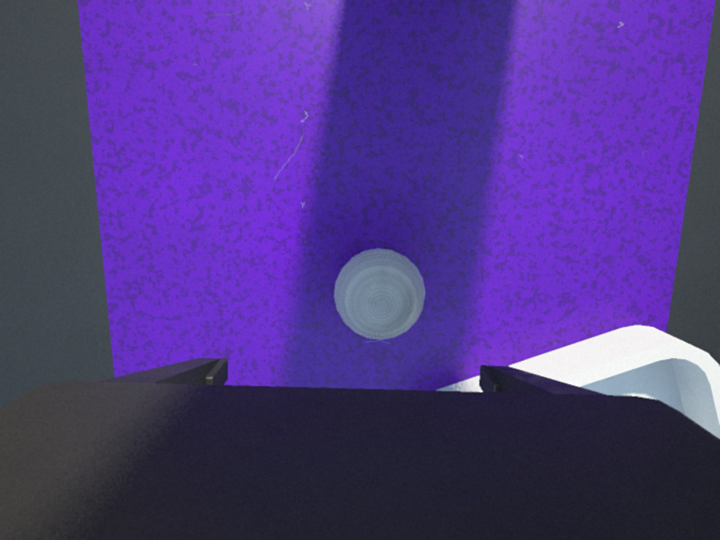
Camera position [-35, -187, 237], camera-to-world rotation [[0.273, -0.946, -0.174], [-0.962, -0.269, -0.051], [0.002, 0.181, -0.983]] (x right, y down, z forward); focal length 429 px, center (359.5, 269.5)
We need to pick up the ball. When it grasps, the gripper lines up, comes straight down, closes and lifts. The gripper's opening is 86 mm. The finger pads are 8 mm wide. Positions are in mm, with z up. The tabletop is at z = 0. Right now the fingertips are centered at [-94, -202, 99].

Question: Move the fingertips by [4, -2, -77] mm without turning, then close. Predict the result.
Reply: It's held firmly, and lifts cleanly.

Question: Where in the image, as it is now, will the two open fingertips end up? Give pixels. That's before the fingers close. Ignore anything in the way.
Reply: [278, 302] and [444, 307]

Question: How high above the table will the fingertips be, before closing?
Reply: 22 mm

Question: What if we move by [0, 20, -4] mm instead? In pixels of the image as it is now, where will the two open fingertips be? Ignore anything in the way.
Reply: [176, 349] and [422, 355]

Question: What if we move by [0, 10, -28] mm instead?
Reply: [225, 333] and [437, 339]

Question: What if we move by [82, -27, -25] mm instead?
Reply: [369, 157] and [600, 164]

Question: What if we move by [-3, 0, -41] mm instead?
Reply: [255, 335] and [451, 341]

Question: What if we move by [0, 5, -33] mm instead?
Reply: [241, 333] and [447, 338]

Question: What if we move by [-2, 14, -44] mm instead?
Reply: [225, 324] and [419, 329]

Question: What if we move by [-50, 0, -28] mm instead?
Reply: [222, 447] and [423, 453]

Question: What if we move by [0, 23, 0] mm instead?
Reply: [162, 351] and [415, 357]
